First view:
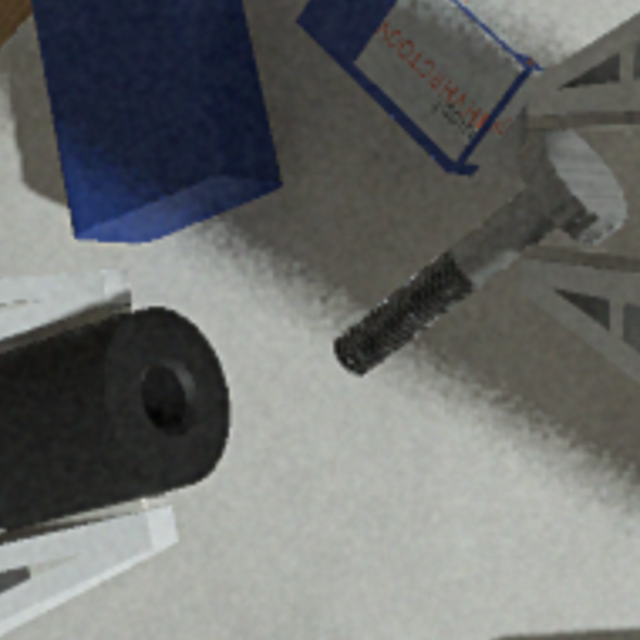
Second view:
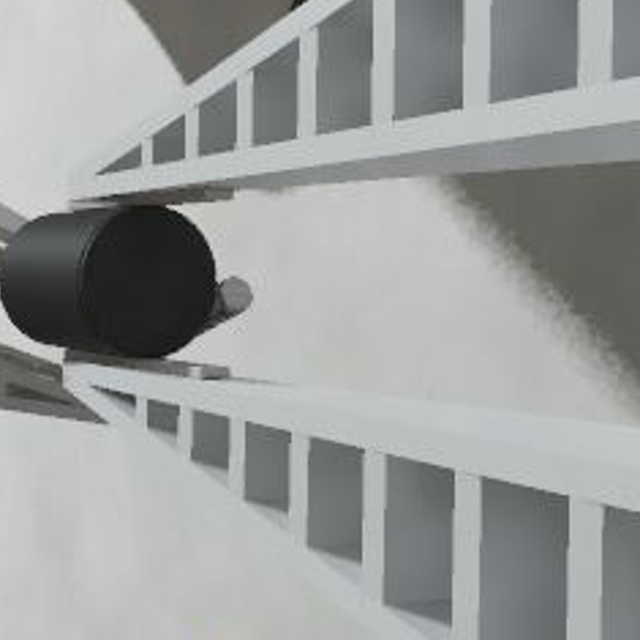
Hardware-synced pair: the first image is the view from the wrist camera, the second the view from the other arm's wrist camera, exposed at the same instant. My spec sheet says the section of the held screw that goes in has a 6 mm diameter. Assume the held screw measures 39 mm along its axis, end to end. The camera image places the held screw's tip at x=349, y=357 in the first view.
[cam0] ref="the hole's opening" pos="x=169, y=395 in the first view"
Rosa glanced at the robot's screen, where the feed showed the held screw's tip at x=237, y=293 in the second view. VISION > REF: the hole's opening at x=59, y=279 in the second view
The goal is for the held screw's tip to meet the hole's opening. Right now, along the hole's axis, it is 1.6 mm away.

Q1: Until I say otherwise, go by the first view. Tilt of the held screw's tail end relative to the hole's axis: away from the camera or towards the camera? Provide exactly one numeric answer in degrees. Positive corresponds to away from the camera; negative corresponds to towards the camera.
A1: 2

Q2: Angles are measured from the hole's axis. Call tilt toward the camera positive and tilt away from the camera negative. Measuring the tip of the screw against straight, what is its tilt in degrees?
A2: +2°

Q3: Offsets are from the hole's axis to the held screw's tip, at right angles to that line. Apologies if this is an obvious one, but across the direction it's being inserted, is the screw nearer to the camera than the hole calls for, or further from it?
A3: further

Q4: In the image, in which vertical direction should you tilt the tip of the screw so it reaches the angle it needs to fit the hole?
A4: Up

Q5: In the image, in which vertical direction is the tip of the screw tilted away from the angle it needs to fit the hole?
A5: Down
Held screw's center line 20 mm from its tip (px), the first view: x=464, y=268
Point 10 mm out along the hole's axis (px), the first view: x=240, y=375
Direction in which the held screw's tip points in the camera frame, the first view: [-0.69, 0.59, 0.42]
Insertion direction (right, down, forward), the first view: [-0.81, 0.29, 0.51]
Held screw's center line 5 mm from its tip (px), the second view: x=220, y=303
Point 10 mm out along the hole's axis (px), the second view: x=31, y=278
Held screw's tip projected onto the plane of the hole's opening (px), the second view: x=243, y=293
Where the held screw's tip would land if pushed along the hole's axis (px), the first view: x=339, y=360

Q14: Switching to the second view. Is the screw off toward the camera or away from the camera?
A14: away from the camera

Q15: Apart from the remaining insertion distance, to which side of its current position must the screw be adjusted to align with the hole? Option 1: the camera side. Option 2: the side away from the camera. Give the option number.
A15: 1
